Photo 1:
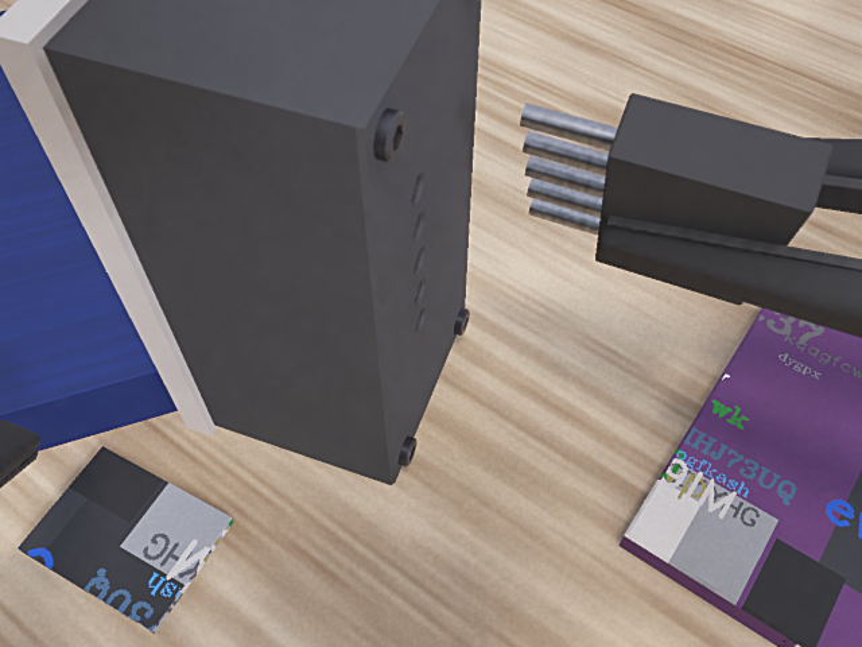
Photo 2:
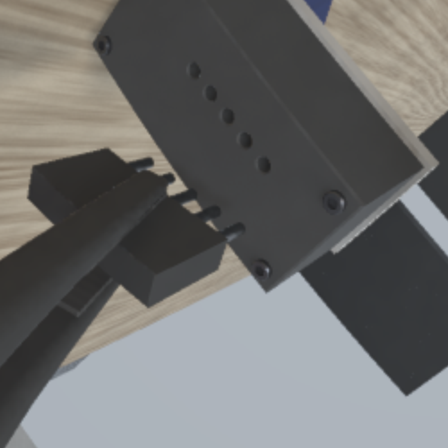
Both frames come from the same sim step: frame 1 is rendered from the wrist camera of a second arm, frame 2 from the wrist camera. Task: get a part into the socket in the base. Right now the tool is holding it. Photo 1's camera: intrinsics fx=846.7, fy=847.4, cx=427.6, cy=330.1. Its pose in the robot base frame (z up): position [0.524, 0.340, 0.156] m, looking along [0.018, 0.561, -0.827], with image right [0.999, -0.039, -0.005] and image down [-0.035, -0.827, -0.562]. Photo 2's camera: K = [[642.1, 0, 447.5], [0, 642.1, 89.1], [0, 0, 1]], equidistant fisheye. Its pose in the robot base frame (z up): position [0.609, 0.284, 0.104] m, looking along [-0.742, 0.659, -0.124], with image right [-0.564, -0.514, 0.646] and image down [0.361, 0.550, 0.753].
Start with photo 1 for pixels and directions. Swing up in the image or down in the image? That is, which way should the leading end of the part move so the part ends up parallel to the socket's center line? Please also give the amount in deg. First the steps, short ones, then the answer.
Leading end at (528, 165)
30 mm back along its center line: (727, 223)
If it were straight, that would be at (729, 216)
The difference has a component of 7.2 px down in the image
At about 7.14 px/mm, that's 7.2 / 7.14 = 1.0 mm
Its back end leans asin(1.0 / 30) = 2° that way, so its leading end points up in the image
Final answer: down, 2°

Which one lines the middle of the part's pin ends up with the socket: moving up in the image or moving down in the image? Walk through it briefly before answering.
Leading end at (528, 165), socket at (419, 261)
Gap along the axis ≈ 12.2 mm
Pushed straight in, it lands at (451, 146)
Its miss has a component of 119.8 px up in the image
Scale that way ≈ 6.55 px/mm
Offset = 119.8 / 6.55 = 18.3 mm
Final answer: down

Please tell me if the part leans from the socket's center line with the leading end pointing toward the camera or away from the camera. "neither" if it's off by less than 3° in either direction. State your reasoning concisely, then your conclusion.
Leading end at (528, 165)
30 mm back along its center line: (727, 223)
If it were straight, that would be at (729, 216)
The difference has a component of 0.8 px toward the camera
At about 0.85 px/mm, that's 0.8 / 0.85 = 0.9 mm
Its back end leans asin(0.9 / 30) = 2° that way, so its leading end points away from the camera
Final answer: neither

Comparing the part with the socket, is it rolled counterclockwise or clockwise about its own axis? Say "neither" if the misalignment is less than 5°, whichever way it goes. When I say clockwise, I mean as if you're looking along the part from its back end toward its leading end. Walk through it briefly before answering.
Across its leading end, its midline runs from (524, 174) to (531, 156)
Matched to the socket, that would run from (524, 172) to (531, 159)
So it's rolled about 22° counterclockwise
Final answer: counterclockwise
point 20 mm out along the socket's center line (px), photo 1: (543, 297)
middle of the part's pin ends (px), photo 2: (192, 194)
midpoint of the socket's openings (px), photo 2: (226, 116)
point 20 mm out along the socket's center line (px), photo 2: (175, 130)
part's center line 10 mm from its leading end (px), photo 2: (167, 203)
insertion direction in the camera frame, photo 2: [0.33, -0.13, 0.94]
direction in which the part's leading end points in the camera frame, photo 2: [0.29, -0.10, 0.95]
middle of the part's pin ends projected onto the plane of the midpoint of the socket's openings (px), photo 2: (222, 182)

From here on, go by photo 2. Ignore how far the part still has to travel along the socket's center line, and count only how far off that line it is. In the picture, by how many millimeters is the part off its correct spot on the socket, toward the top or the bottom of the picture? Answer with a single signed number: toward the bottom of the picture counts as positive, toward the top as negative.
+16.0 mm

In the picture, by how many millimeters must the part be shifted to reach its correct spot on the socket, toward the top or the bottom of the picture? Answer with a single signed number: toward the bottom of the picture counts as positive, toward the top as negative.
-16.0 mm
